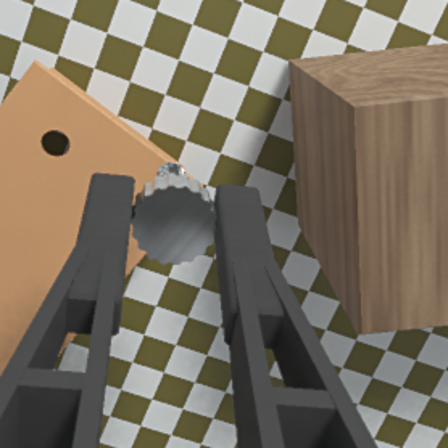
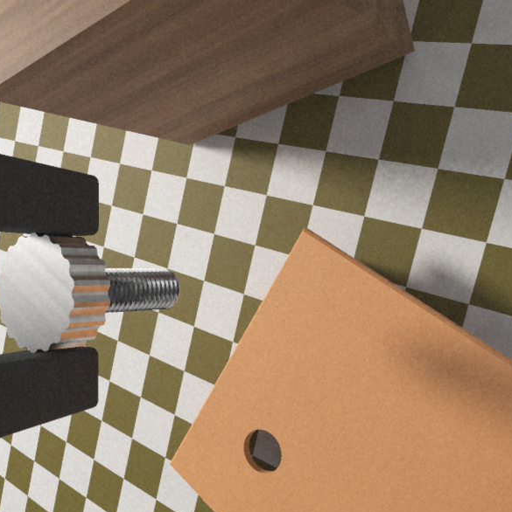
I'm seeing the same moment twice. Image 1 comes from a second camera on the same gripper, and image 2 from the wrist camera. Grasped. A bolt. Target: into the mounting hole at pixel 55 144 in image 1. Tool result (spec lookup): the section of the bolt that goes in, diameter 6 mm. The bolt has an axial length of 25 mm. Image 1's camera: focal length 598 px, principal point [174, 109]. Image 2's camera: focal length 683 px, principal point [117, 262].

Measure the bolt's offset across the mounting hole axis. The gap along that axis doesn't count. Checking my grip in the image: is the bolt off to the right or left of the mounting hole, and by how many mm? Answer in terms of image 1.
Right, 27 mm
